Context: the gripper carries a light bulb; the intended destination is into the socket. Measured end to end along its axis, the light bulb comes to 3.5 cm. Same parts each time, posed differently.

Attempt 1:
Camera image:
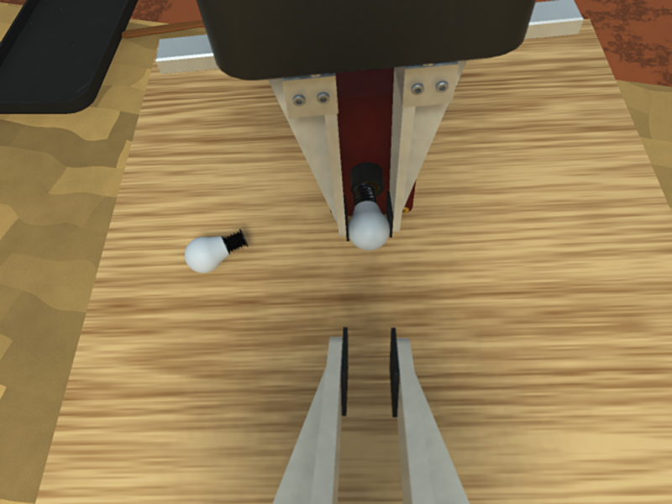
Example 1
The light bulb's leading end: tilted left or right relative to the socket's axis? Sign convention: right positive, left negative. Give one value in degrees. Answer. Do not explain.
-4

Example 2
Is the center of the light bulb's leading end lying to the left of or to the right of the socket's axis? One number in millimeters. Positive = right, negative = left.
-1.8

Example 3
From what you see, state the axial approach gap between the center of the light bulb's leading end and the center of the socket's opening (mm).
0.5

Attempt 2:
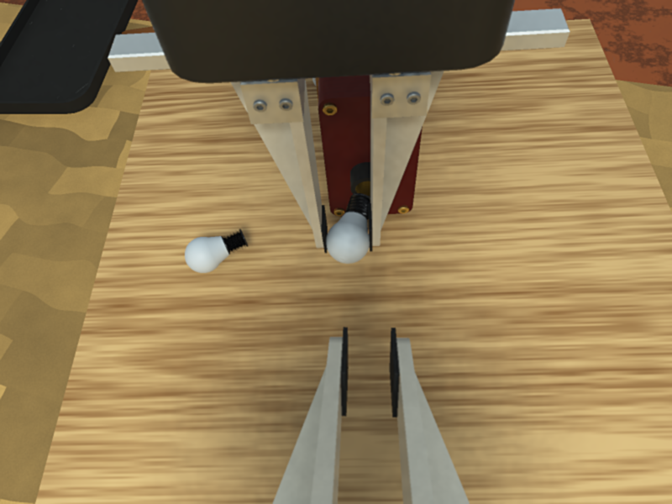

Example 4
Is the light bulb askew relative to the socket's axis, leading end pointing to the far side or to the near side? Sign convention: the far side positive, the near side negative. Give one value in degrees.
0

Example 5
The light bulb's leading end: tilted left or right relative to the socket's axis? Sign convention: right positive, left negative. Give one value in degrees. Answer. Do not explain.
+17

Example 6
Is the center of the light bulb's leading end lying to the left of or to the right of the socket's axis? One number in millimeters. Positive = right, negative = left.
-3.1

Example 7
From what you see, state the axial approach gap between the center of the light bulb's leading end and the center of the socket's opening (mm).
12.8

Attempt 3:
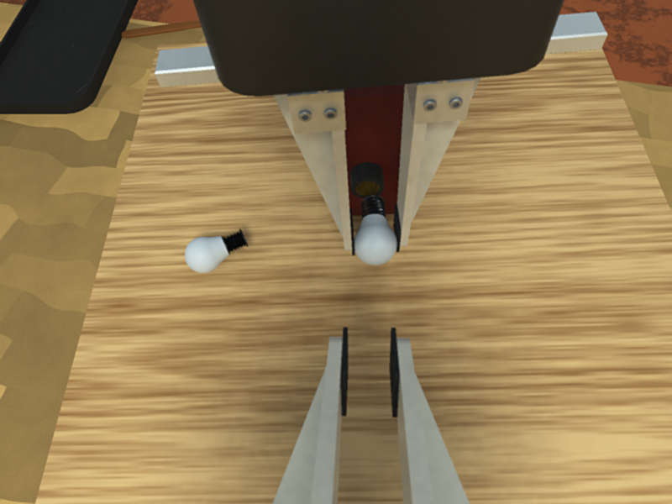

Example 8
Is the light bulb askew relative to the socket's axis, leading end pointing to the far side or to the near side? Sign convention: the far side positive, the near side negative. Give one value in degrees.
0

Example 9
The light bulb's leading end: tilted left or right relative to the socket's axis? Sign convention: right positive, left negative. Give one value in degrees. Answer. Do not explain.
0

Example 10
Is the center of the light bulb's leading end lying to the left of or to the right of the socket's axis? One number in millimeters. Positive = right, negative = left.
+2.6

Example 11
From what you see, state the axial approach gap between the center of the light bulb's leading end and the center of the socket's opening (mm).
10.7

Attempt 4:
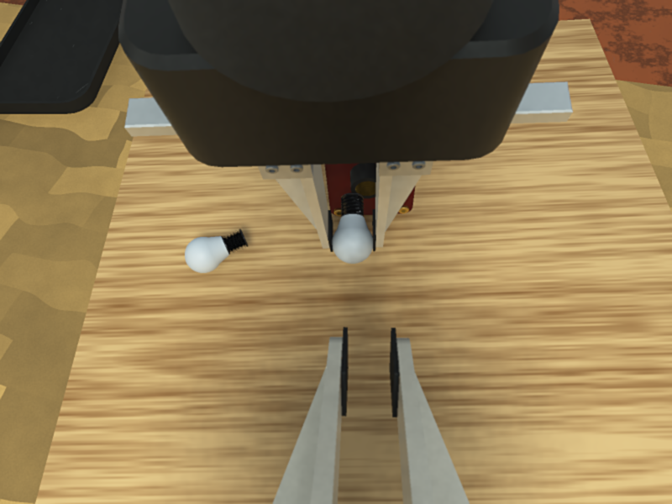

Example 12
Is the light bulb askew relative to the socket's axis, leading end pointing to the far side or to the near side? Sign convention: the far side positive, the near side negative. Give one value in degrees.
-12

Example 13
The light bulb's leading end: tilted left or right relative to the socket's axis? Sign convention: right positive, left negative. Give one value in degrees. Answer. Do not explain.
+1

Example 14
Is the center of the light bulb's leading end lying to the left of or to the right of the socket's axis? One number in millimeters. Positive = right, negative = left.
-8.0

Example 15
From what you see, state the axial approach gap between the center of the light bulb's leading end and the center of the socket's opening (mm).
5.4
